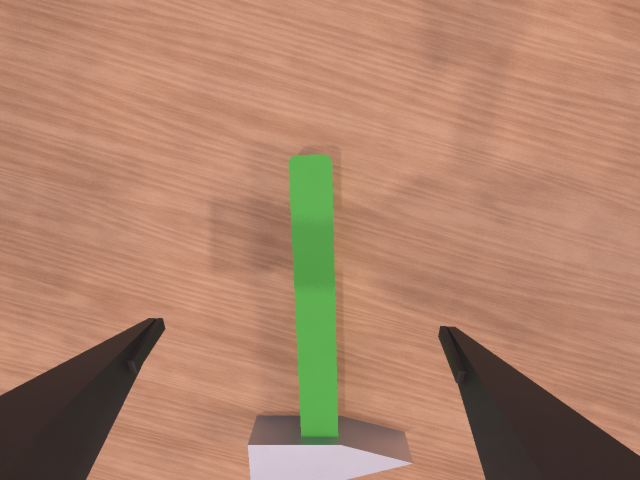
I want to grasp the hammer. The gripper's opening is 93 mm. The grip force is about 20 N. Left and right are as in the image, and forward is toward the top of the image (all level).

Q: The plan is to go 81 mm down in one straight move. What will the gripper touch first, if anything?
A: The table
